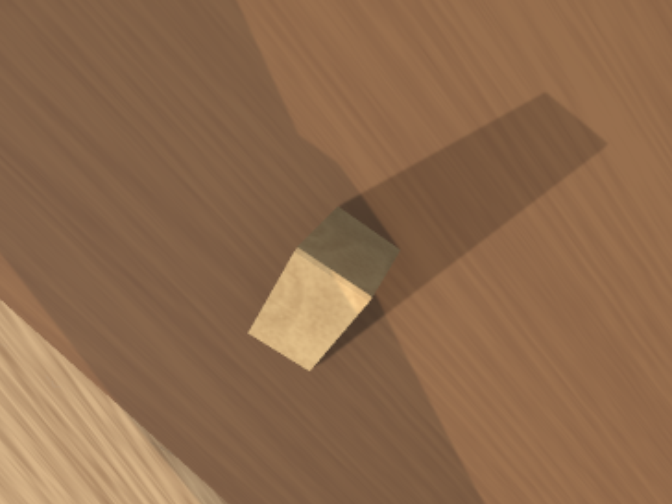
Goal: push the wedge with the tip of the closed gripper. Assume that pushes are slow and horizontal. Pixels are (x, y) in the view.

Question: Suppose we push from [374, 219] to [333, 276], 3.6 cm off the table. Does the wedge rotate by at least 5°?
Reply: No.
